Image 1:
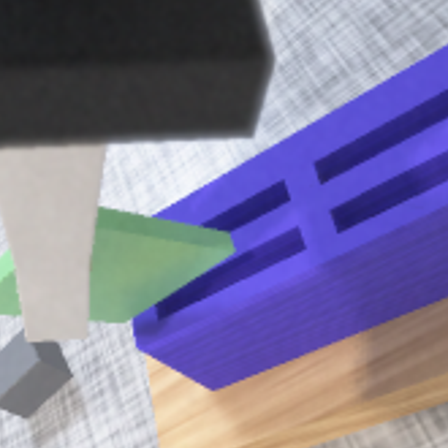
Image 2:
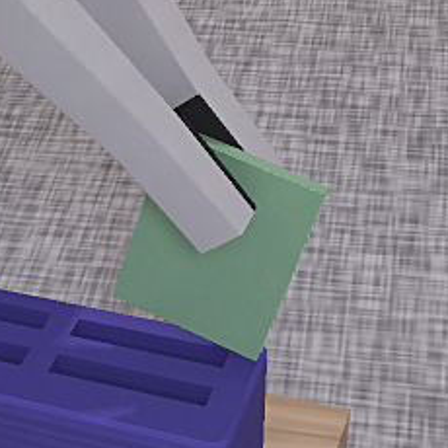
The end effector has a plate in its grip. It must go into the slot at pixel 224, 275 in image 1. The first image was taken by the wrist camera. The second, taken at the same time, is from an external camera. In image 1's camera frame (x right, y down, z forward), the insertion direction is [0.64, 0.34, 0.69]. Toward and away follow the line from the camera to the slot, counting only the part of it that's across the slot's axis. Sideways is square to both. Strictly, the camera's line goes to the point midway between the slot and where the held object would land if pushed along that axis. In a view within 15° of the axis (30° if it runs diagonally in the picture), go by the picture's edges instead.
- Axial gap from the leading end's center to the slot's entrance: 8.0 mm
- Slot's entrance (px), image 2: x=149, y=342
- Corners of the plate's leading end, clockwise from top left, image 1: x=120, y=306, x=229, y=232, x=236, y=252, x=124, y=323
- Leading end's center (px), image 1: x=173, y=281
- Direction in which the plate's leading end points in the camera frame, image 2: [-0.24, 0.80, 0.55]
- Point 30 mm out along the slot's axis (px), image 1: x=154, y=219
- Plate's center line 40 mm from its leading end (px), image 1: x=38, y=264
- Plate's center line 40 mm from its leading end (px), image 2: x=238, y=184
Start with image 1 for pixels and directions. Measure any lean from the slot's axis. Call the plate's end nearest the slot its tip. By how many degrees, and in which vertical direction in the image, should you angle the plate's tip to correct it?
19° down
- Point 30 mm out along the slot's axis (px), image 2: x=145, y=247
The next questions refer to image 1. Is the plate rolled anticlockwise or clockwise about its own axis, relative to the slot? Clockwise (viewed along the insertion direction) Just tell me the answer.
Clockwise
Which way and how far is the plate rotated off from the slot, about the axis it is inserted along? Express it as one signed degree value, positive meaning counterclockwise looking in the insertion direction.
-2°
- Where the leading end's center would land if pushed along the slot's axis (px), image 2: x=186, y=349
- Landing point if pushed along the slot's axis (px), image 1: x=191, y=294
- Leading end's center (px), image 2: x=186, y=324
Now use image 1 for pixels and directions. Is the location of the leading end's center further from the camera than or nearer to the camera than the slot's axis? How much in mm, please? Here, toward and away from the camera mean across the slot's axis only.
Further, 4.8 mm
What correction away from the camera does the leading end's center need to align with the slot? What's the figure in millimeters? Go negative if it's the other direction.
-4.8
